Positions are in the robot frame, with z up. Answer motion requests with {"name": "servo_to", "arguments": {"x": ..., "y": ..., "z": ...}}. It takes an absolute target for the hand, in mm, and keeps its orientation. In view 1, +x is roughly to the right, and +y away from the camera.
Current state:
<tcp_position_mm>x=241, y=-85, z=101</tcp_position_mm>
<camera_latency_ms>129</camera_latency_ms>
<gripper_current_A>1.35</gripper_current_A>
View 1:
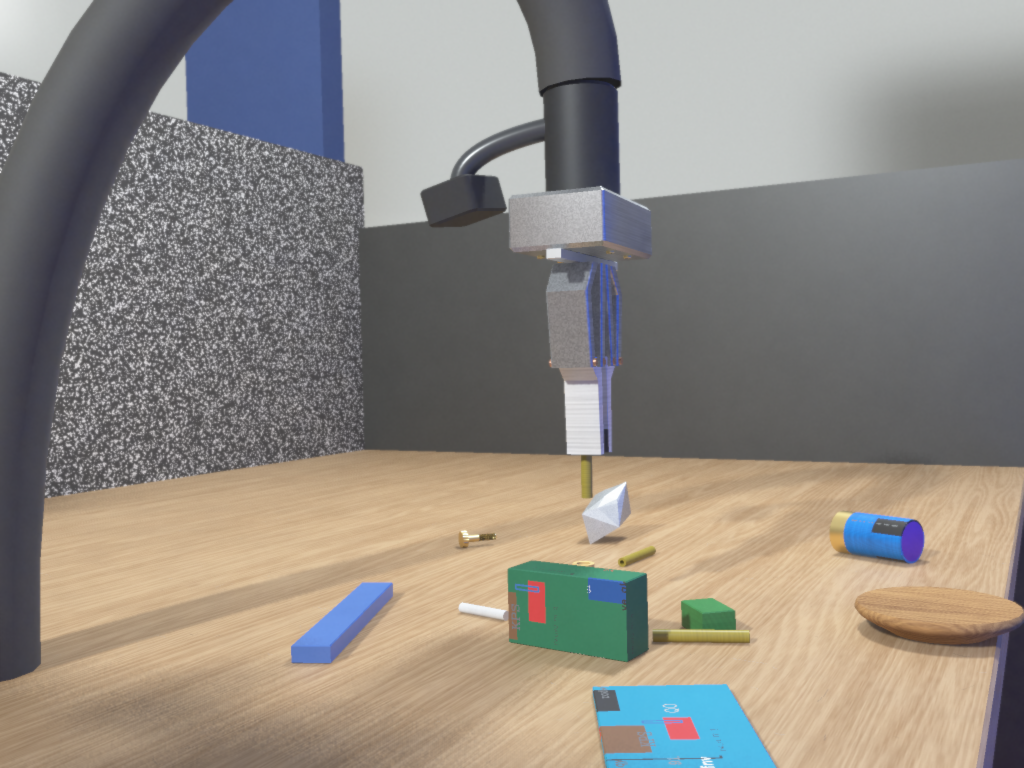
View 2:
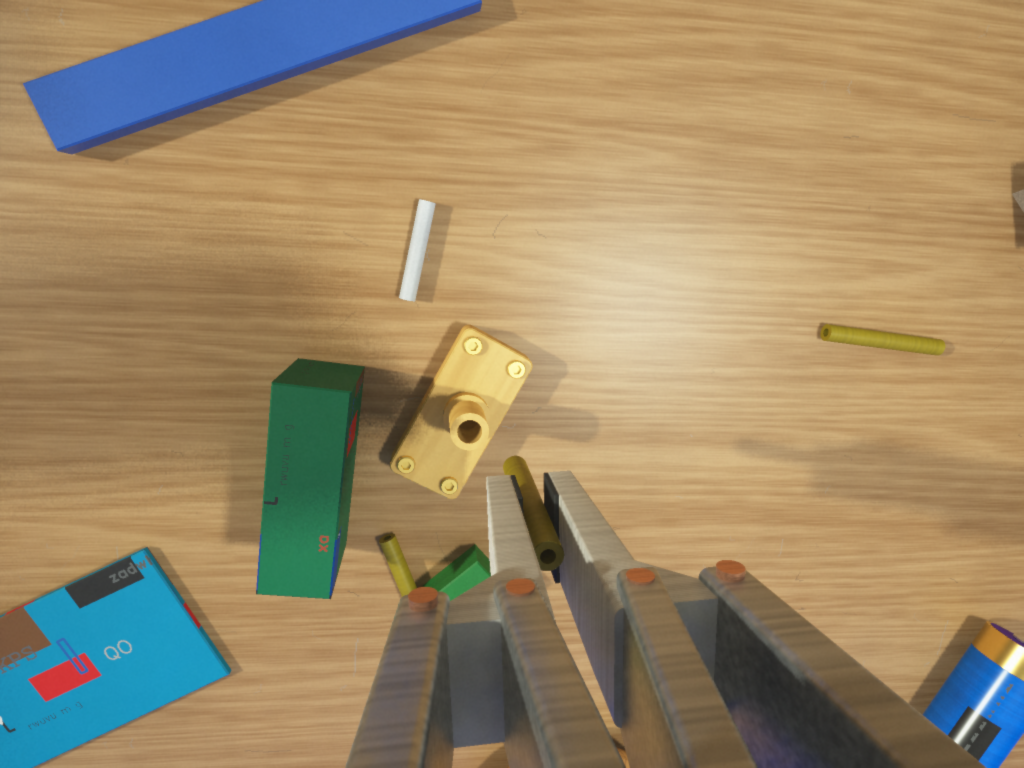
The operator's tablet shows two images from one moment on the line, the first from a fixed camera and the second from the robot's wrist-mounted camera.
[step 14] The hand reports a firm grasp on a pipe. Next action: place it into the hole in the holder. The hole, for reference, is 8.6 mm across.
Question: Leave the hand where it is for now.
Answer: {"name": "servo_to", "arguments": {"x": 241, "y": -85, "z": 101}}

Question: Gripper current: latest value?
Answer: 1.35 A
